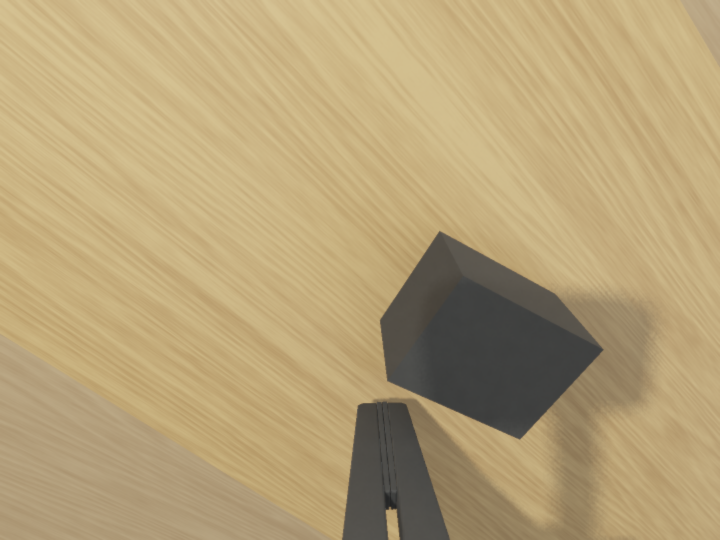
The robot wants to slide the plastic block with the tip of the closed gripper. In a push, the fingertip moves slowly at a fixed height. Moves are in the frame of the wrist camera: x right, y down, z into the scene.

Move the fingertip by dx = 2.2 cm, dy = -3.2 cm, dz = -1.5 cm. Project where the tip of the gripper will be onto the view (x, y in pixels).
[453, 319]

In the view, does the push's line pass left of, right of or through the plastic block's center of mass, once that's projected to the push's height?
Left of it

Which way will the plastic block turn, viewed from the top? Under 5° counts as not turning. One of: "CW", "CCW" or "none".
CW
